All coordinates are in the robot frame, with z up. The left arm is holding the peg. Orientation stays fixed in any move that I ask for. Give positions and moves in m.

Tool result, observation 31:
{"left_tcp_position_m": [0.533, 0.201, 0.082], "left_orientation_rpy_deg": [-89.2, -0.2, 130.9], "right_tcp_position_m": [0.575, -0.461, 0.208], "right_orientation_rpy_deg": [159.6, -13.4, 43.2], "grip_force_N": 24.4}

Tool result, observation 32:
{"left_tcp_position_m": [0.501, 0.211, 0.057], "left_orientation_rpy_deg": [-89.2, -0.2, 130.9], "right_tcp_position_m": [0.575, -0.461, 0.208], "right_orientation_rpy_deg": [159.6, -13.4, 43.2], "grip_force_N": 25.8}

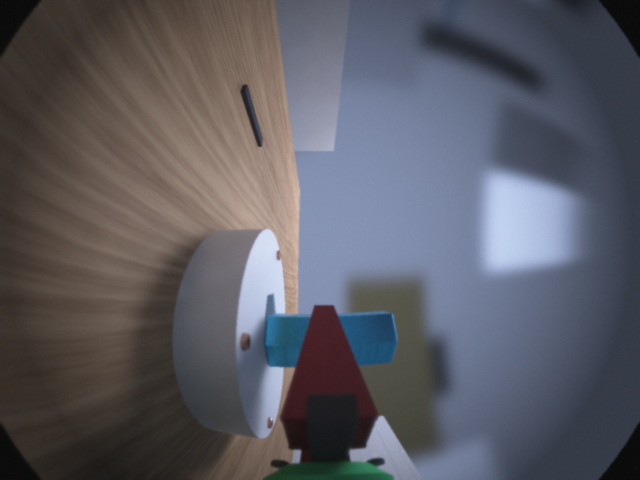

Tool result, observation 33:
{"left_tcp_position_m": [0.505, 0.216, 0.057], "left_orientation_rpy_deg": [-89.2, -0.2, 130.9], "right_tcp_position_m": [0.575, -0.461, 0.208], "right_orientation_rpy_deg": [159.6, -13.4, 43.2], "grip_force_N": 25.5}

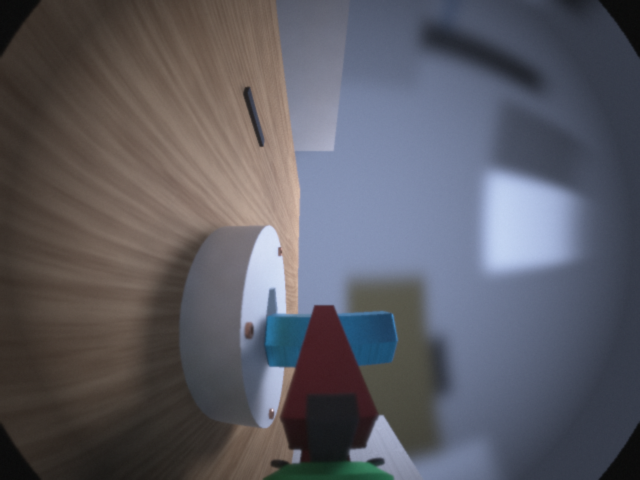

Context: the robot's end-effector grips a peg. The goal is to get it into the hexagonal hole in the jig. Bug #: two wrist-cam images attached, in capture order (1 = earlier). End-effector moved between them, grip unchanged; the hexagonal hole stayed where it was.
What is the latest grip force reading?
25.5 N
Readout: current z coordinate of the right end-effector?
0.208 m
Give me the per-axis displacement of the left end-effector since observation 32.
[0.004, 0.005, 0.000]
